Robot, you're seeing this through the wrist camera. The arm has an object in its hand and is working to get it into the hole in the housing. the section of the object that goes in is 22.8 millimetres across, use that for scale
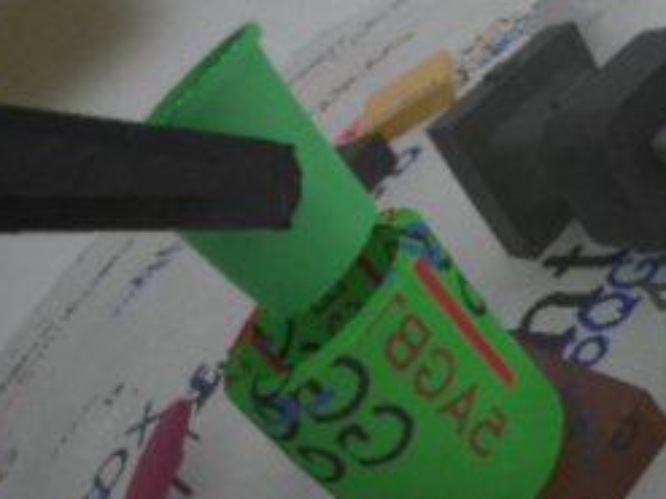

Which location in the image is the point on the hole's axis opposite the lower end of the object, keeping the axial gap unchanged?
(303, 281)

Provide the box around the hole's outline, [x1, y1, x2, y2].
[240, 223, 398, 380]

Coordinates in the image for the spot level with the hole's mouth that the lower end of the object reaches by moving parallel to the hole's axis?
(332, 271)

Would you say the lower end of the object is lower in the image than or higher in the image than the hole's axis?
Higher

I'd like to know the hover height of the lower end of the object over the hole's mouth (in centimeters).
0.31 cm

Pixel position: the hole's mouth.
(316, 297)

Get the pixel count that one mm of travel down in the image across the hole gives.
6.8

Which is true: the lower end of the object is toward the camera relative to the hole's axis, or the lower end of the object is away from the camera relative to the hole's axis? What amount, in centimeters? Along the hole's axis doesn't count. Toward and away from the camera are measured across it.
Away, 0.32 cm

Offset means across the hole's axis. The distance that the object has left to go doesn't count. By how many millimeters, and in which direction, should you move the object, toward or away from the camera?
3.2 mm toward the camera

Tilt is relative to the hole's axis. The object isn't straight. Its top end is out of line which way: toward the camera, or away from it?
toward

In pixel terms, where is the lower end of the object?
(320, 256)

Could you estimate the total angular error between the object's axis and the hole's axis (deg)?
6.9°
